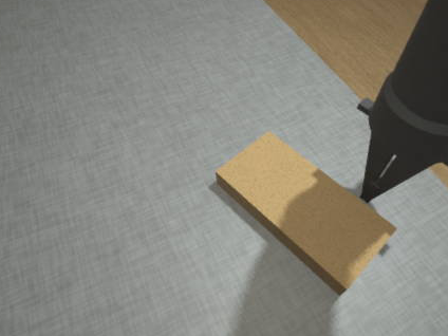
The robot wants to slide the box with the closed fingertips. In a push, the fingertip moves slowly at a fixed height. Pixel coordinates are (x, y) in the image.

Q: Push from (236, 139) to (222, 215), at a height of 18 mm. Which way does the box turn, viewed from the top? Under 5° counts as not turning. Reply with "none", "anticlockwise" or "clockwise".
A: anticlockwise
